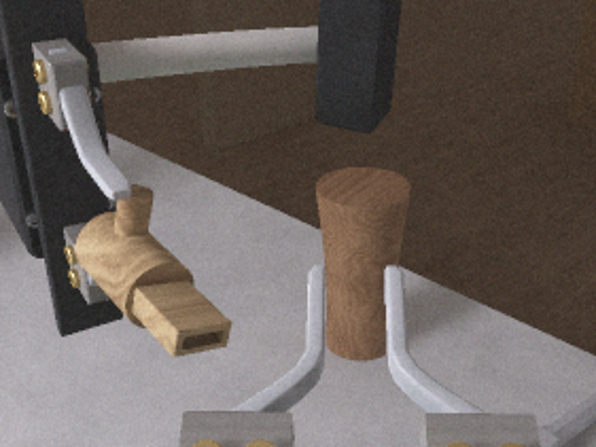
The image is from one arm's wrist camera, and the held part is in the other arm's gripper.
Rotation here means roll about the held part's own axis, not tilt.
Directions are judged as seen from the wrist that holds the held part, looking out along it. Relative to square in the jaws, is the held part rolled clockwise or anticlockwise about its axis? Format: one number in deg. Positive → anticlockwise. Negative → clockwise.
14
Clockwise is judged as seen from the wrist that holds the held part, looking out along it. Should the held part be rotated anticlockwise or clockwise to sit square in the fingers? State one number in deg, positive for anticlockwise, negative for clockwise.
-14
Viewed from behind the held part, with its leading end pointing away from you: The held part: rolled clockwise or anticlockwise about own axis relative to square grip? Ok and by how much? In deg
Anticlockwise, 14 degrees
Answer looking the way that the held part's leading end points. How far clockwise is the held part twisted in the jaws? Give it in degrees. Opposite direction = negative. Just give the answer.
-14
